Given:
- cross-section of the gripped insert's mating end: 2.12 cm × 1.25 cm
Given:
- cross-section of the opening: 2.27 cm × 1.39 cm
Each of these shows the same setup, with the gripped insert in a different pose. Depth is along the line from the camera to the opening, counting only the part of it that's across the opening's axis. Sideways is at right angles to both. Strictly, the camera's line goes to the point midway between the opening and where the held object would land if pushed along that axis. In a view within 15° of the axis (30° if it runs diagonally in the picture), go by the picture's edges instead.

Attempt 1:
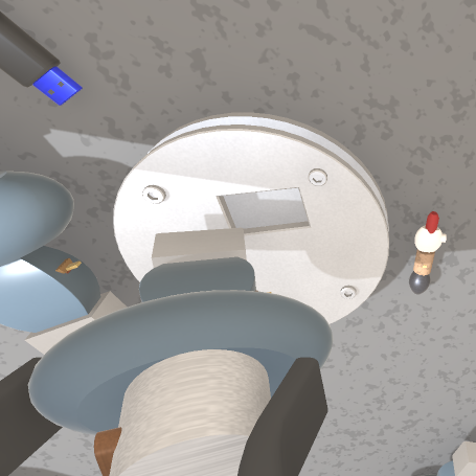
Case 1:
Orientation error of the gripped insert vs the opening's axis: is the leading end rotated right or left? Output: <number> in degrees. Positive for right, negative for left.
-12
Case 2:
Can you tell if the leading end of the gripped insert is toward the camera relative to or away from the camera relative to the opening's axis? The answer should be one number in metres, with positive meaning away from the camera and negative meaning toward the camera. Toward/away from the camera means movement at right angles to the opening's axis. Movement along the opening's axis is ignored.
0.013
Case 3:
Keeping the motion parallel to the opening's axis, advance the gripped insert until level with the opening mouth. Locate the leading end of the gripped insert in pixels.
(212, 231)

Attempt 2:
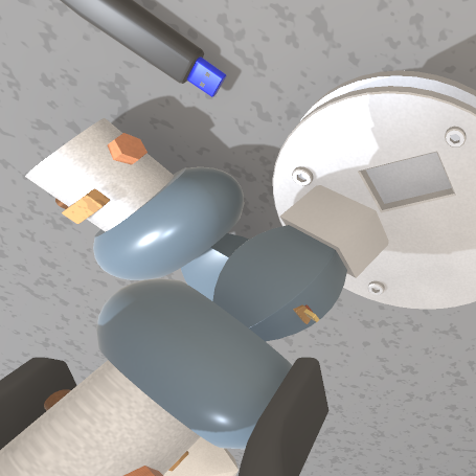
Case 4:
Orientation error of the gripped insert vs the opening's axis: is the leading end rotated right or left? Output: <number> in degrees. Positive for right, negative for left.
23
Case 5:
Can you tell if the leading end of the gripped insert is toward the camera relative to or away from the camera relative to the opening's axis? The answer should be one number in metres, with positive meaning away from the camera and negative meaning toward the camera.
0.008
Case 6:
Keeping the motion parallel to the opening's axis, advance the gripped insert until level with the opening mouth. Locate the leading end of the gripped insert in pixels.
(364, 191)

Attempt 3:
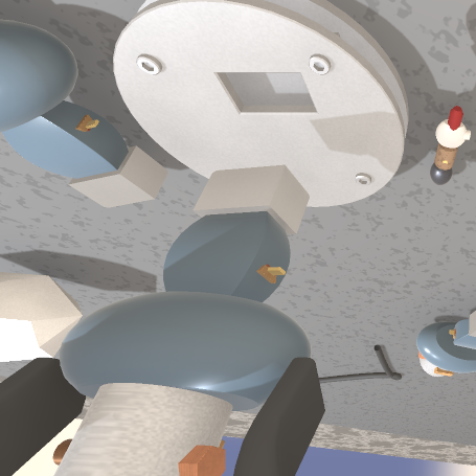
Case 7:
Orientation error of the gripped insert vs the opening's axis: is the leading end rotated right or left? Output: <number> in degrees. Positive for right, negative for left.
2
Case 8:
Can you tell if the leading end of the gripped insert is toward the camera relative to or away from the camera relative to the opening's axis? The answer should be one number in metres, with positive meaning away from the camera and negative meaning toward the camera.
0.007
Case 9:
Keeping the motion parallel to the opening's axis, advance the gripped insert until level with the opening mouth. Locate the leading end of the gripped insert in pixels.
(286, 120)

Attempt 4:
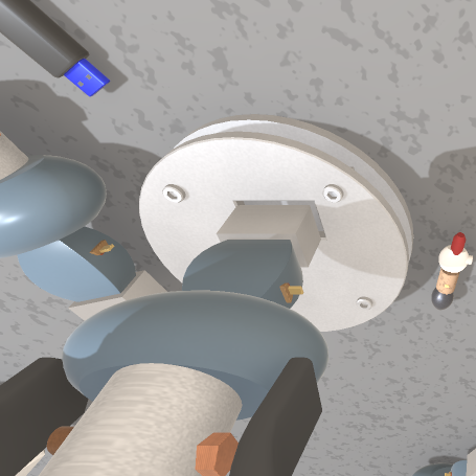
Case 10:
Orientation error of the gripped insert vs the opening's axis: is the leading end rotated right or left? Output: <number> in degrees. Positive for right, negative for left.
0
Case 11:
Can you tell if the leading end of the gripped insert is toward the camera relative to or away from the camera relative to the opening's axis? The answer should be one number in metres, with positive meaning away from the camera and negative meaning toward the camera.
0.000
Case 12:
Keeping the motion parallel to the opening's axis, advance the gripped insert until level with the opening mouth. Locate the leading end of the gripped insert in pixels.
(281, 220)

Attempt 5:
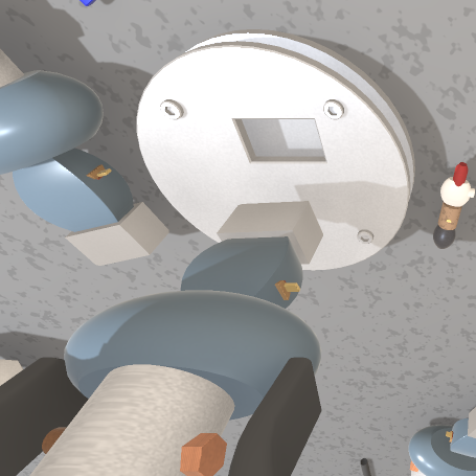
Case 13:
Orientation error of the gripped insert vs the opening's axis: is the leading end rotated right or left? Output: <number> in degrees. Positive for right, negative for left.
1
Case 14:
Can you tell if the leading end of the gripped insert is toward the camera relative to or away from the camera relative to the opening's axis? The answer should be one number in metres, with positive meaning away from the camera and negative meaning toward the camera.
0.014
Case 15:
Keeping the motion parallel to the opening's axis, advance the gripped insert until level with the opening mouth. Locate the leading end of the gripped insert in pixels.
(298, 192)
